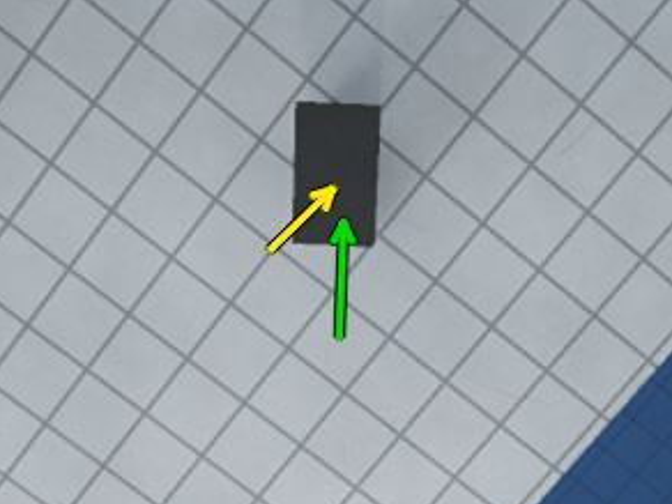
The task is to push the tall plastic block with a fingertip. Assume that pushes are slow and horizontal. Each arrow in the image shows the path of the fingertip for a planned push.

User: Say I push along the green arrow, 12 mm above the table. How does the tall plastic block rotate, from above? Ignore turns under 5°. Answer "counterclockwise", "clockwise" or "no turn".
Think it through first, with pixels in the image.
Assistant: The push goes from (339, 336) to (343, 222).
In the image, it goes mostly up.
The center of mass is at (341, 174).
The push's line passes through the center of mass.
Pushing up, through the center of mass, slides it with almost no turn.
Answer: no turn
